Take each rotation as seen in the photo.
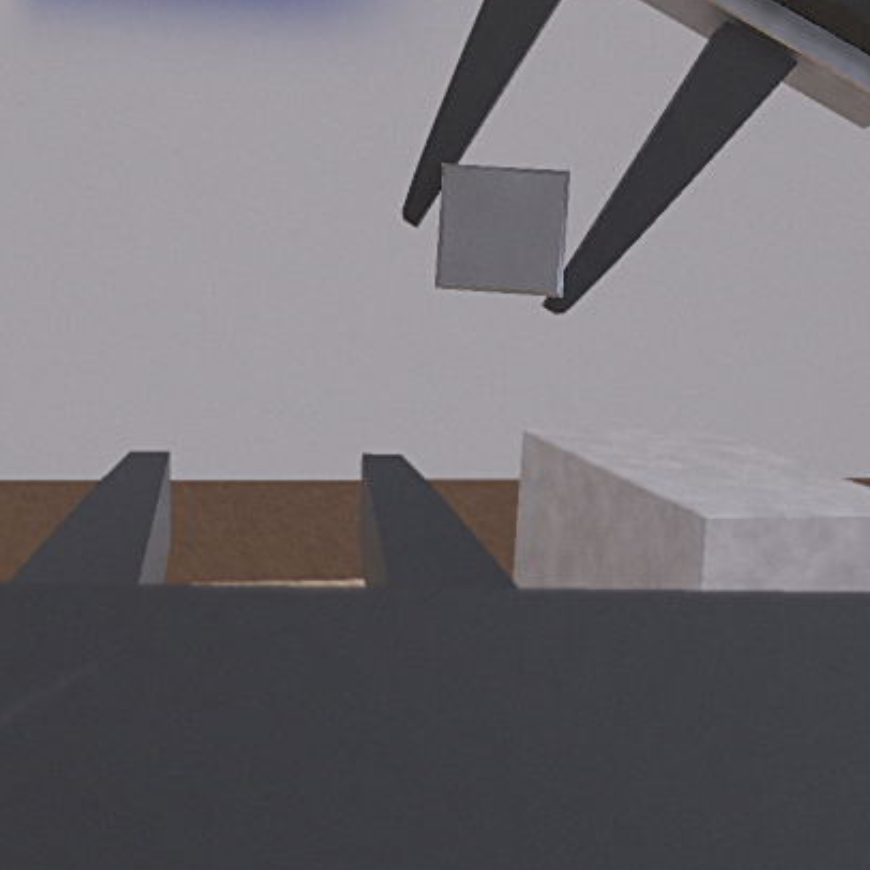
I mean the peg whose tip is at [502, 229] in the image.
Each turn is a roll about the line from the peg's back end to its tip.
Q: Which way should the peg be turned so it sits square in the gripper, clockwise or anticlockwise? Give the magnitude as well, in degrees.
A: Clockwise, 28.2°
